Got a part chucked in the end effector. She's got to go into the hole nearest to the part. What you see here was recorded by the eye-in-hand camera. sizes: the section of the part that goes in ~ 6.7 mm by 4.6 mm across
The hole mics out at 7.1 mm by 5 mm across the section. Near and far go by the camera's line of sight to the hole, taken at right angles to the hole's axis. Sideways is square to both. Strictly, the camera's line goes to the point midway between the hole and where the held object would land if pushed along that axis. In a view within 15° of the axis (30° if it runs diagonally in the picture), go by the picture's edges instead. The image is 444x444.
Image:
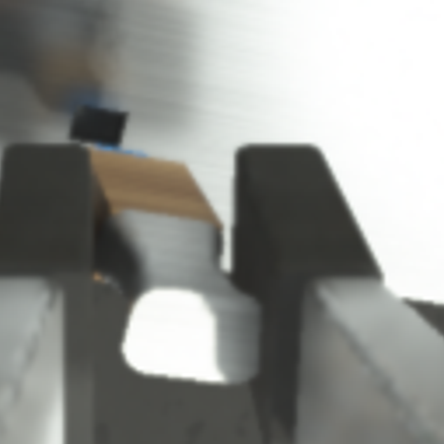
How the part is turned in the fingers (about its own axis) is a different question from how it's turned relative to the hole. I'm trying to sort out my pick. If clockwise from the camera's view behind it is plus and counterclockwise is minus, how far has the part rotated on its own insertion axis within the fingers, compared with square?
13°

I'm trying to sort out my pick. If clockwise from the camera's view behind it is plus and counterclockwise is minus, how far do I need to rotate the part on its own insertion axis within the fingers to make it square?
-13°

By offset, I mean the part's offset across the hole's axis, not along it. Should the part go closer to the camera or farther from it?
Closer
